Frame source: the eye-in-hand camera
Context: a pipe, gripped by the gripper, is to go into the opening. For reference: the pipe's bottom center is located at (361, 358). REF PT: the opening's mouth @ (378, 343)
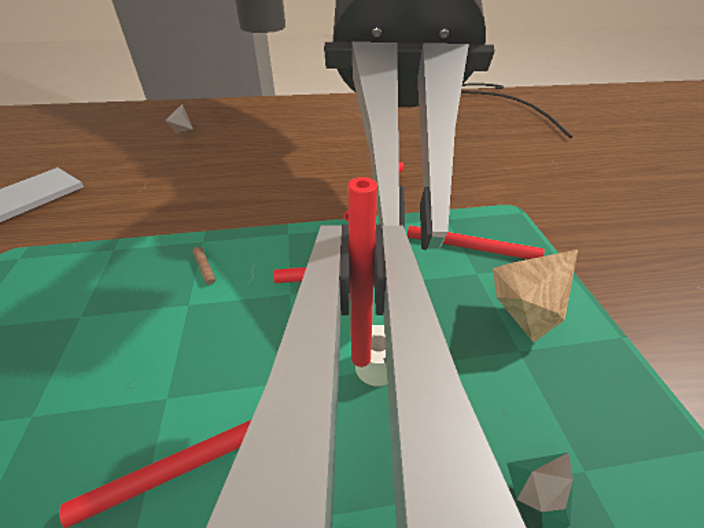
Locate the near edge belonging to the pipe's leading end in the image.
(360, 367)

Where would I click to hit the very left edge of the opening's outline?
(368, 342)

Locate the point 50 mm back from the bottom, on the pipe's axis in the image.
(362, 260)

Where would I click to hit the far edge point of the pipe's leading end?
(361, 350)

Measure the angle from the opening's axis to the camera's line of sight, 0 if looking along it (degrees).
36°

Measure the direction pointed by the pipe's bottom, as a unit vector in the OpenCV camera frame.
[0.00, 0.76, 0.65]

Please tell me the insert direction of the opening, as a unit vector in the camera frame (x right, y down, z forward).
[0.00, 0.76, 0.65]

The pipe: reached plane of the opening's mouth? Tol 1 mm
No

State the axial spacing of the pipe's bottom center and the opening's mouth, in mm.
4.4 mm

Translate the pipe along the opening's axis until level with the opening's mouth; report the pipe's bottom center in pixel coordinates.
(361, 365)

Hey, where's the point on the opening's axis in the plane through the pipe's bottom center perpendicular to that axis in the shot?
(378, 336)

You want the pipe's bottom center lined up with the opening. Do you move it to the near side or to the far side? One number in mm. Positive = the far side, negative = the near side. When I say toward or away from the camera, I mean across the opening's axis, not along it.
10.6
